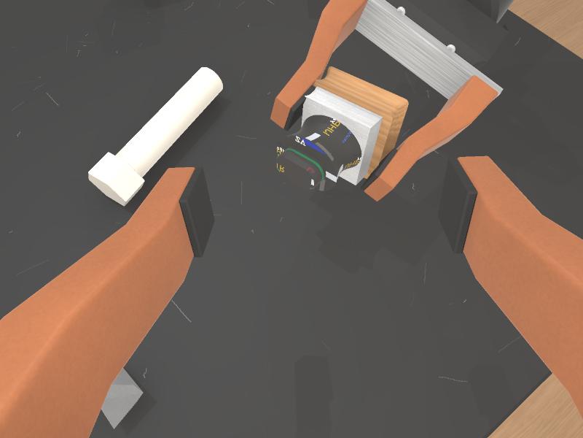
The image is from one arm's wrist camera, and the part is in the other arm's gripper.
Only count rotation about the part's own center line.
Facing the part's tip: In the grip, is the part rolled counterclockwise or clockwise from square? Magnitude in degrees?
Counterclockwise, 20°
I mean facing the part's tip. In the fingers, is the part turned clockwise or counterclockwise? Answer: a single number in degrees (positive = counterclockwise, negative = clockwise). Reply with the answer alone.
20
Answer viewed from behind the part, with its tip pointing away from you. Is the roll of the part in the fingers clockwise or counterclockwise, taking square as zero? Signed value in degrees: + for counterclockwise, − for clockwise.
-20
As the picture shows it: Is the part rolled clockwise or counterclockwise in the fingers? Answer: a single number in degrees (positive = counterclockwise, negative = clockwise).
20
